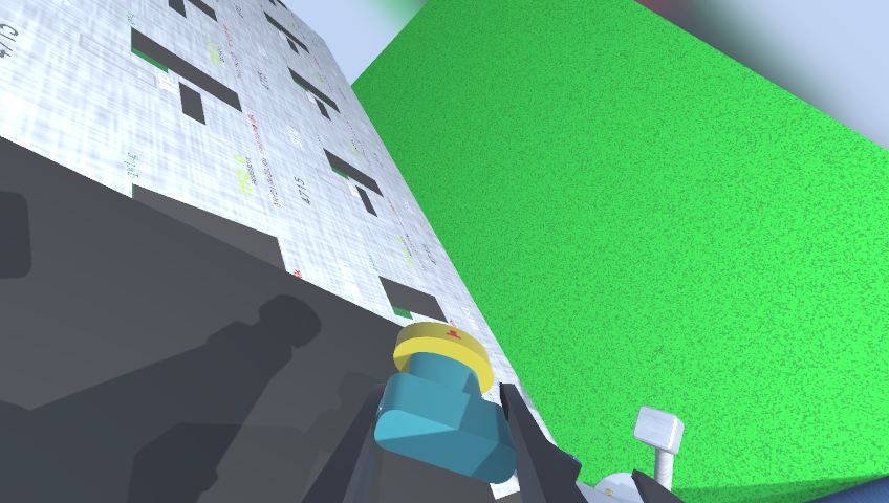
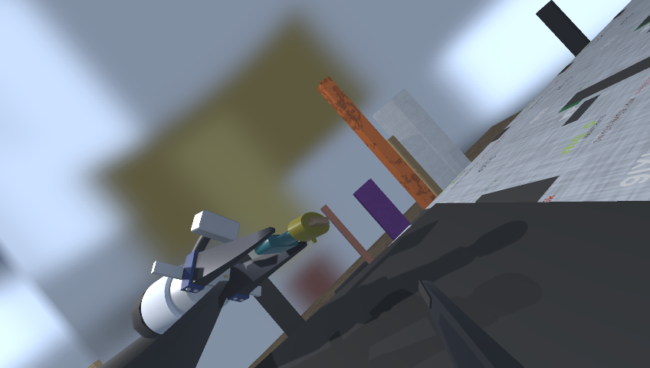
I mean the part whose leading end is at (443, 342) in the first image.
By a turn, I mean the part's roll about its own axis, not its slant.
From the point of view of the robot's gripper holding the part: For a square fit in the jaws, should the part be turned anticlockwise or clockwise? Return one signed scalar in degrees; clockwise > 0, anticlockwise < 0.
-21
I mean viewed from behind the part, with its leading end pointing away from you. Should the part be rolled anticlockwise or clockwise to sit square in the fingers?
anticlockwise
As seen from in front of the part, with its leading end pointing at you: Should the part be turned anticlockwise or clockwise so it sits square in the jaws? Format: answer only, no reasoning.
clockwise
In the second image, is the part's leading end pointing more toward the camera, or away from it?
toward
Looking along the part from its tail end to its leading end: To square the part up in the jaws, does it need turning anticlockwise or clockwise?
anticlockwise
